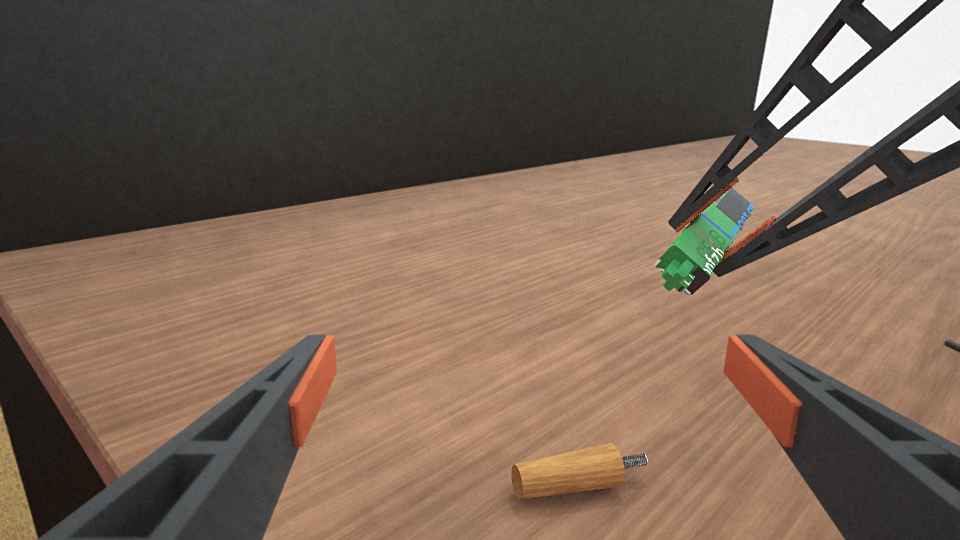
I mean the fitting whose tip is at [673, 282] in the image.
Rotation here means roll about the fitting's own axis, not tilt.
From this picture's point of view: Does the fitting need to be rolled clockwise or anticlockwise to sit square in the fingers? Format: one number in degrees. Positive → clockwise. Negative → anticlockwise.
5
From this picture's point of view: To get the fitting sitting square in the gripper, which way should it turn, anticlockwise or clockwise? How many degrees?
clockwise, 5°
